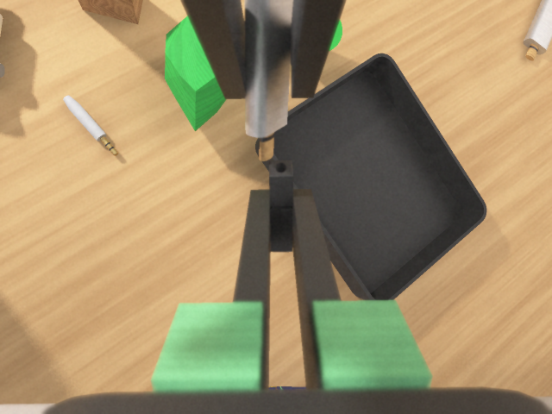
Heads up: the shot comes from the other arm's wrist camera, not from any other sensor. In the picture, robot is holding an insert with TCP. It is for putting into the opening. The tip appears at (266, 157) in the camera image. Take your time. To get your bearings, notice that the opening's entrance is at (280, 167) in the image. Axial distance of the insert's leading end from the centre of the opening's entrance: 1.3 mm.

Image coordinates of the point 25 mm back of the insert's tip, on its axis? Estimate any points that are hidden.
(268, 94)
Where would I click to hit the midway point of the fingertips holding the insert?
(268, 67)
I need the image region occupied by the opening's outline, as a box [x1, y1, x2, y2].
[275, 162, 286, 172]
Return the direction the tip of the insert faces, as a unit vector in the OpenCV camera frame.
[-0.04, 0.84, 0.54]
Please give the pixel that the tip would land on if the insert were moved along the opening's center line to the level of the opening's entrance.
(266, 160)
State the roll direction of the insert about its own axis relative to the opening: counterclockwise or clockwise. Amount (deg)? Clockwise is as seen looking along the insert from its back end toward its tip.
30° clockwise
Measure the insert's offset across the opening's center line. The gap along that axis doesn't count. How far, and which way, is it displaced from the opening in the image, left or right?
5.6 mm left
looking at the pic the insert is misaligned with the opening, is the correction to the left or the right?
to the right
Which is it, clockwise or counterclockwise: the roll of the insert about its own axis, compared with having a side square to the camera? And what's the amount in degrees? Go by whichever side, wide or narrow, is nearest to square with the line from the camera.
31° clockwise
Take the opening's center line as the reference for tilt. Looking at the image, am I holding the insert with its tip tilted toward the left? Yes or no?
Yes
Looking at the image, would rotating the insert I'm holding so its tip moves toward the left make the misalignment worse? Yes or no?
Yes
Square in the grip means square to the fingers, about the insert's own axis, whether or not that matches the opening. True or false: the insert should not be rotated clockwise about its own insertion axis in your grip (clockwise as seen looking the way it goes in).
True
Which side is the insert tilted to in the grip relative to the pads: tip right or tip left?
left
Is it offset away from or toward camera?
Away
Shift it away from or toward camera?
Toward
